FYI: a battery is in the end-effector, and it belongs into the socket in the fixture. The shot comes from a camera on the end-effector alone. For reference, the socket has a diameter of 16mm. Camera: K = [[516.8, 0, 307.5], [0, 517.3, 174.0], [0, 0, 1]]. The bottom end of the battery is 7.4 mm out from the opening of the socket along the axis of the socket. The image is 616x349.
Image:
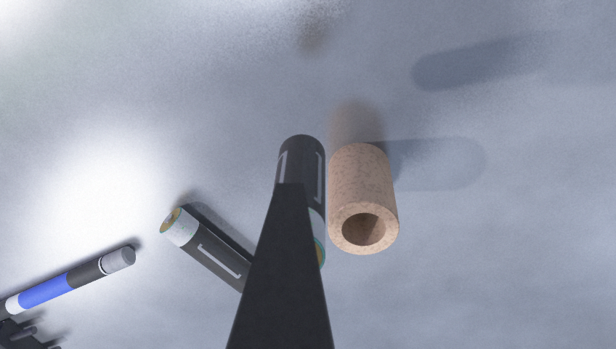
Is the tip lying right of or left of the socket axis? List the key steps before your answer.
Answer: Tip at [302, 154], socket at [363, 229]
Gap along the axis ≈ 7.4 mm
Pushed straight in, it lands at [303, 141]
Its miss has a component of 59.2 px left
Scale that way ≈ 2.94 px/mm
Offset = 59.2 / 2.94 = 20.1 mm
So: Left
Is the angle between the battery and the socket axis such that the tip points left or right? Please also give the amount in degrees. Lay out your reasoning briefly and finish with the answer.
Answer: Tip at [302, 154]
10 mm back along its center line: [300, 170]
If it were straight, that would be at [300, 173]
The difference has a component of 0.4 px right
At about 3.41 px/mm, that's 0.4 / 3.41 = 0.1 mm
Its back end leans asin(0.1 / 10) = 1° that way, so its tip points left
So: Left, 1°
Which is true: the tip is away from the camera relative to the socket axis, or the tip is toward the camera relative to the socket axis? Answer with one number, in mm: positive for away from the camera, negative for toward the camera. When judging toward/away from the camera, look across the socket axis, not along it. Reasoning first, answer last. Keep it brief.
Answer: Tip at [302, 154], socket at [363, 229]
Gap along the axis ≈ 7.4 mm
Pushed straight in, it lands at [303, 141]
Its miss has a component of 88.2 px toward the camera
Scale that way ≈ 2.34 px/mm
Offset = 88.2 / 2.34 = 37.7 mm
So: -37.7
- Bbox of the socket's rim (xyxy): [341, 212, 385, 246]
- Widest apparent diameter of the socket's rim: 44 px
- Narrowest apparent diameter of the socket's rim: 33 px
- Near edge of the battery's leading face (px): [301, 133]
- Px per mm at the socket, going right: 2.8
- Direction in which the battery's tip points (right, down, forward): [0.03, -0.49, 0.87]
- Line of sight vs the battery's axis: 28°
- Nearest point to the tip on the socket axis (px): [364, 244]
